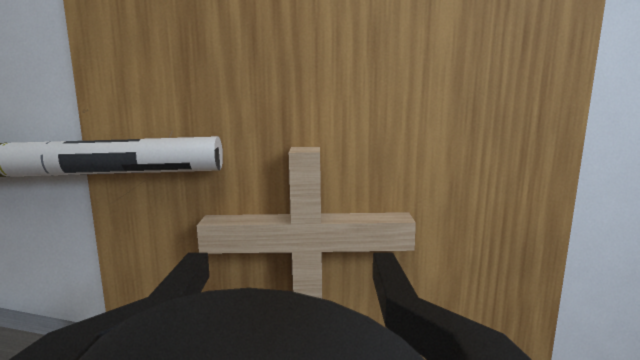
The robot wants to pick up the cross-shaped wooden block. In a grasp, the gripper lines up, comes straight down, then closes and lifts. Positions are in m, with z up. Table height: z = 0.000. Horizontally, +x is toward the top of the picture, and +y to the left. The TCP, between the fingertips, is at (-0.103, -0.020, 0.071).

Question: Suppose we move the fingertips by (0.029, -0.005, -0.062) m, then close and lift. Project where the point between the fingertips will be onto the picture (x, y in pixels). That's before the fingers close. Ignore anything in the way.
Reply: (308, 150)

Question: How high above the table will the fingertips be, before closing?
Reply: 0.009 m

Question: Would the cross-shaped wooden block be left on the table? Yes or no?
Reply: No
